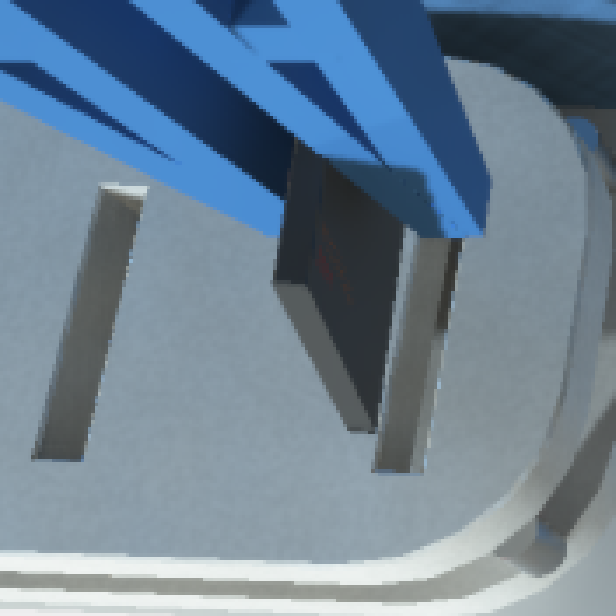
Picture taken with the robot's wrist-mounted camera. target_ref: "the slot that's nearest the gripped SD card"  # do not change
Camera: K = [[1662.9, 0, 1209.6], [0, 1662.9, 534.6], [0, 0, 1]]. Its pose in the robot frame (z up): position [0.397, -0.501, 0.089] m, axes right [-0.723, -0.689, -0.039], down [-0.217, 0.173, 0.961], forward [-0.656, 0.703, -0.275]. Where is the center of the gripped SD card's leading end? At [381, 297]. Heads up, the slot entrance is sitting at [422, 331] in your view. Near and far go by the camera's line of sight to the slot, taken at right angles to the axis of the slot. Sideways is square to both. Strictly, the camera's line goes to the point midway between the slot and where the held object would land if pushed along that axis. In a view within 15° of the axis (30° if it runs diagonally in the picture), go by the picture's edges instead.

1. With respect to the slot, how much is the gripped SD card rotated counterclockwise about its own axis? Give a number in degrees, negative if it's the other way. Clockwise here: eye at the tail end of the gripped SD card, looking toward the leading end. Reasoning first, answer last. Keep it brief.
Across its leading end, its midline runs from [367, 295] to [395, 298]
Matched to the slot, that would run from [367, 294] to [395, 299]
So it's rolled about 2° counterclockwise
So: 2

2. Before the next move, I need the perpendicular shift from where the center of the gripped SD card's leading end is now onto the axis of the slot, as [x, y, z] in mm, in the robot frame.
[0.0, 0.0, -0.1]

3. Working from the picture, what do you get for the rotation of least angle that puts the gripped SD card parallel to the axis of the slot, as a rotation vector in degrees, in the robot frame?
[0, 0, 19]

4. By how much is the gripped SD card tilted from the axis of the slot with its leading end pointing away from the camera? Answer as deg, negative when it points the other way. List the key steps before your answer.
Leading end at [381, 297]
20 mm back along its center line: [344, 194]
If it were straight, that would be at [248, 182]
The difference has a component of 63.4 px toward the camera
At about 12.24 px/mm, that's 63.4 / 12.24 = 5.2 mm
Its tail end leans asin(5.2 / 20) = 15° that way, so its leading end points away from the camera
So: 15

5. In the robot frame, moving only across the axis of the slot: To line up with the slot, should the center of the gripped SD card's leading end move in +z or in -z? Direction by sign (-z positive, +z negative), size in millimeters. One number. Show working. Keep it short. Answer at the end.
Move down in the image ≈ -0.1 mm, along [0.44, 0.42, 0.79]
Move away from the camera ≈ 0.1 mm, along [0.58, 0.55, -0.61]
z: -0.1 × 0.79 + 0.1 × -0.61 = -0.1 mm
So: 0.1

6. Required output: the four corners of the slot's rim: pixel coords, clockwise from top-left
[425, 198], [468, 200], [420, 471], [375, 469]

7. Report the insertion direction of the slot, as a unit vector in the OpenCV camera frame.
[0.00, 0.27, 0.96]

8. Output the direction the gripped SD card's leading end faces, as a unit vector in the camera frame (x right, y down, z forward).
[-0.32, 0.24, 0.92]

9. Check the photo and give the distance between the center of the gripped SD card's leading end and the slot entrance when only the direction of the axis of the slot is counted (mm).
7.6

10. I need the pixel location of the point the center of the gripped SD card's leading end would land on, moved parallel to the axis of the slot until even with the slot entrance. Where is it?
[422, 332]
